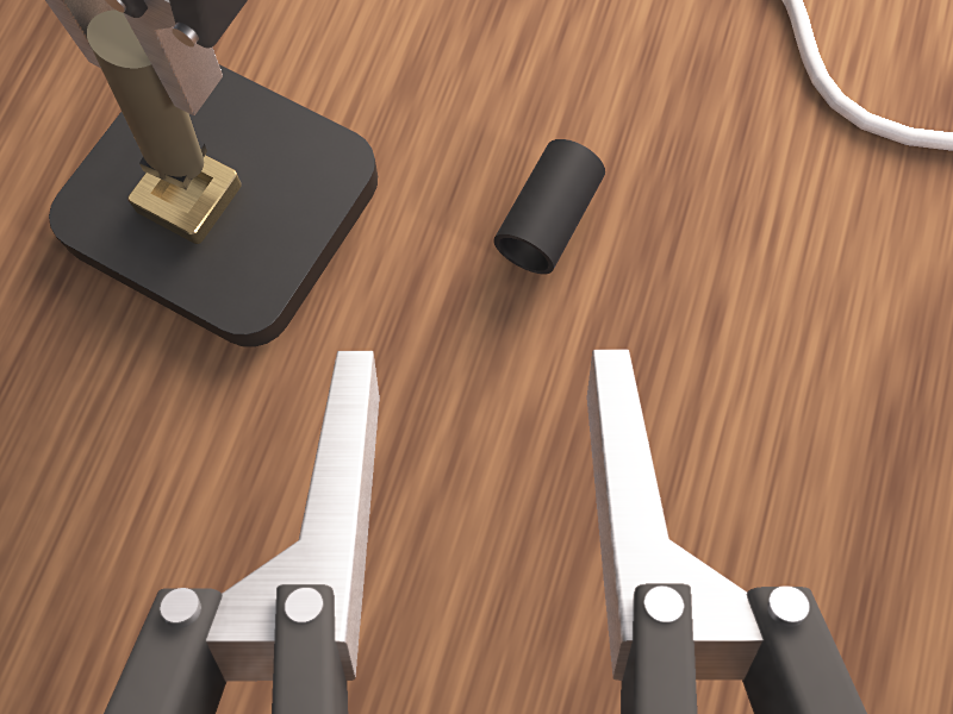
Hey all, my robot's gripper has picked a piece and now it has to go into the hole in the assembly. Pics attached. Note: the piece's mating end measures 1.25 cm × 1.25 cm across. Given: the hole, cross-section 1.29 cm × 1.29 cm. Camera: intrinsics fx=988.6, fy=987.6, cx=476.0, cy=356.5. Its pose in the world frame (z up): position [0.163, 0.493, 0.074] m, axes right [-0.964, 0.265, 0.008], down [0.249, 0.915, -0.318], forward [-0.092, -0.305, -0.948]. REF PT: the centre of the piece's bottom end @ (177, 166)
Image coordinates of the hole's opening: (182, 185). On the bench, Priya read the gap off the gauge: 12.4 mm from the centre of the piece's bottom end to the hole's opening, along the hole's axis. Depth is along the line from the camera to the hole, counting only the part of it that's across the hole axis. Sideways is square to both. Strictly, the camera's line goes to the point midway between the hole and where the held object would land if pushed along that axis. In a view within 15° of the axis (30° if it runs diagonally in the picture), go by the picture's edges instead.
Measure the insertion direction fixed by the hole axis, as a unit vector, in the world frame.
[0.00, 0.00, -1.00]
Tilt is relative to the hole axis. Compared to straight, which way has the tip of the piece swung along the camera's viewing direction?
Away from the camera
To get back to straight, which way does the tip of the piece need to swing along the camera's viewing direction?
Toward the camera
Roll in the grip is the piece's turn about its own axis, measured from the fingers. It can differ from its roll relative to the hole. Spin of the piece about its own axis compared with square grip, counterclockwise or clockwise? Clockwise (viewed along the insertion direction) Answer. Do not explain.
Counterclockwise
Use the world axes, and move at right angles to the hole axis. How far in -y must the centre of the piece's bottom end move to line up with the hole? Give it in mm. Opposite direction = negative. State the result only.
1.4
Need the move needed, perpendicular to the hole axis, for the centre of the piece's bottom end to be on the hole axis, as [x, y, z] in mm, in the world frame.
[1.9, -1.4, 0.0]
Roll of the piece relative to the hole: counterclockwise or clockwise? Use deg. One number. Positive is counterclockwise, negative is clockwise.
6.8
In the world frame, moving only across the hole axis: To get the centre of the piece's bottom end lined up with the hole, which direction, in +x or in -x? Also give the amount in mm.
+x, 1.9 mm
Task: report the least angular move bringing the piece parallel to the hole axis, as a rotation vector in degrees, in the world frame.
[8, 5, 0]
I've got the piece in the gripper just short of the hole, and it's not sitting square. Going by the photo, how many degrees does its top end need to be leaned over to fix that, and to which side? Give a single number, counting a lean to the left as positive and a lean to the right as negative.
3.0°
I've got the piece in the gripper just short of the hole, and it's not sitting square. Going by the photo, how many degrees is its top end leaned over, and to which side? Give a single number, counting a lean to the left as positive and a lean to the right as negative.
-3.0°
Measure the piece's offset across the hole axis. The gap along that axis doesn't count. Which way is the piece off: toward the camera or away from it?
Toward the camera, 1.9 mm.
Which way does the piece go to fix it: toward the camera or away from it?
Away from the camera, 1.9 mm.
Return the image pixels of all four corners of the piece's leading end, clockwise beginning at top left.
(170, 146), (199, 159), (185, 186), (155, 173)
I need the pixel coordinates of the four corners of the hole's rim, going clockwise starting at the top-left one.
(176, 158), (213, 177), (188, 213), (150, 193)
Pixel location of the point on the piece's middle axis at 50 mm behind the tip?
(141, 76)
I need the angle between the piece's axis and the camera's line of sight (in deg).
24.7°
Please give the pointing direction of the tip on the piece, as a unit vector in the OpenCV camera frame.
[-0.13, 0.22, 0.97]
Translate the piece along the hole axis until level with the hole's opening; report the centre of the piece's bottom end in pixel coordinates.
(189, 188)
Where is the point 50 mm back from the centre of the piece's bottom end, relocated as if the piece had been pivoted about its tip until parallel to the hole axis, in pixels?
(115, 55)
